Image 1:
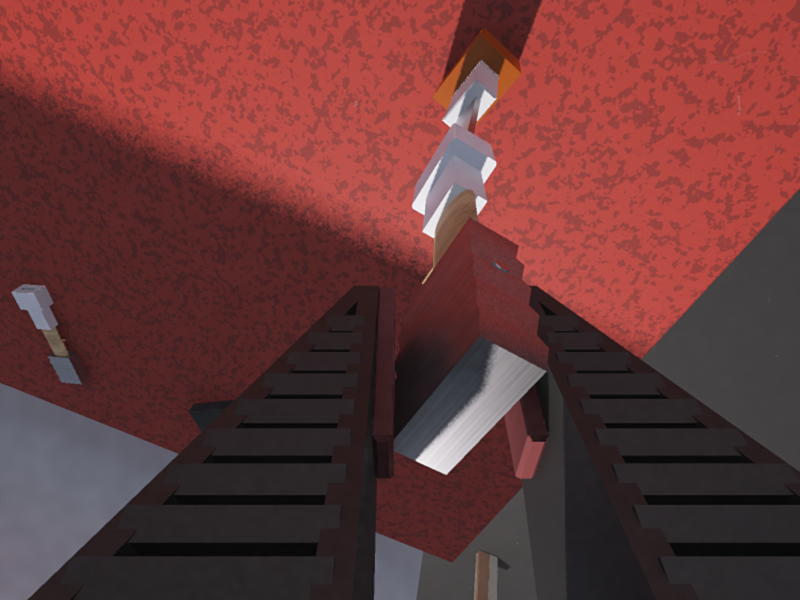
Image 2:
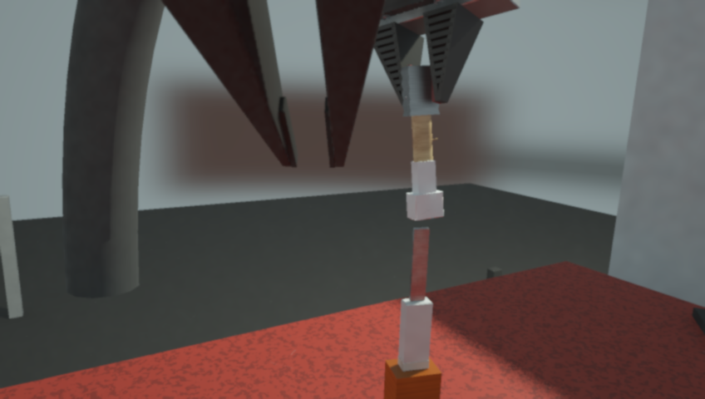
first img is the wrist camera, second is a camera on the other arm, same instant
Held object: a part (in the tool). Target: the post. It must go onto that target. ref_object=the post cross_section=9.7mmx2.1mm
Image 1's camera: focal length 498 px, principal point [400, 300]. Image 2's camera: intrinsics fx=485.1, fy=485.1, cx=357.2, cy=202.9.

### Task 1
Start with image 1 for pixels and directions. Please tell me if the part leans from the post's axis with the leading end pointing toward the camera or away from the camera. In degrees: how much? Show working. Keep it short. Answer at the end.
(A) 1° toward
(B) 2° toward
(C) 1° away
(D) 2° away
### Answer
If it were straight, the part would be seen about 18° from end-on
It's seen about 16° from end-on
Its tail end leans 18 - 16 = 2° toward the camera, so its leading end points away from the camera
So: D
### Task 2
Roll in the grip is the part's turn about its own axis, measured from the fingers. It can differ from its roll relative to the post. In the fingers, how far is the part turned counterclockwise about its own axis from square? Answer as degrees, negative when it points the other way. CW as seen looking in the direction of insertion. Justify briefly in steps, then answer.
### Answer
Across its leading end, its midline runs from [433, 155] to [471, 177]
Square in the fingers, that would run from [430, 166] to [474, 167]
So it's rolled about 29° clockwise
So: -29
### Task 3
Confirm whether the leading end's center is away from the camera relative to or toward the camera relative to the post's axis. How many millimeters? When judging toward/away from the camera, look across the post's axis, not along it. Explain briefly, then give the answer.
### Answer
Image 1: leading end at [452, 166], post at [457, 149]
Image 2: leading end at [425, 217], post at [421, 227]
Let g be the gap along the axis, d the offset away from image 1's camera, and s the offset to the right in image 1
s ≈ -0.2 mm
In image 1 it looks 4.5 mm out along the axis: 0.28 g + 0.96 d = 4.5
In image 2 it looks 6.5 mm out along the axis: 0.97 g + 0.19 d + 0.17 s = 6.5
Solving: g = 6.2 mm, d = 2.9 mm
So: away, 2.9 mm
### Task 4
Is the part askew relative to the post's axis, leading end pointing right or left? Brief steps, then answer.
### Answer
Leading end at [452, 166]
50 mm back along its center line: [455, 254]
If it were straight, that would be at [426, 259]
The difference has a component of 26.8 px right
At about 5.94 px/mm, that's 26.8 / 5.94 = 4.5 mm
Its tail end leans asin(4.5 / 50) = 5° that way, so its leading end points left
So: left
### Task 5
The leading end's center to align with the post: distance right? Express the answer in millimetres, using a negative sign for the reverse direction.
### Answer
0.2
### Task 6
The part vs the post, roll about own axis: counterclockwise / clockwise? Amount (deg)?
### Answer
counterclockwise, 8°
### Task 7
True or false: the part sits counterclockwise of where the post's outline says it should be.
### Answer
True.
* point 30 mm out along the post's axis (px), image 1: [446, 189]
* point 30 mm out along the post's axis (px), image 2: [424, 177]
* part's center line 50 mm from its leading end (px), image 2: [422, 132]
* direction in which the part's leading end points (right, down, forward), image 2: [0.06, 0.98, 0.17]
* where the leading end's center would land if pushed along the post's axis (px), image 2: [424, 227]
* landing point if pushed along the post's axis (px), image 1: [454, 159]
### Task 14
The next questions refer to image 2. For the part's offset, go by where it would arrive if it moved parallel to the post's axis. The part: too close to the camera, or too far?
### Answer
Too far
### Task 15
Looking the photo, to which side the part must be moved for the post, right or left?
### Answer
Left
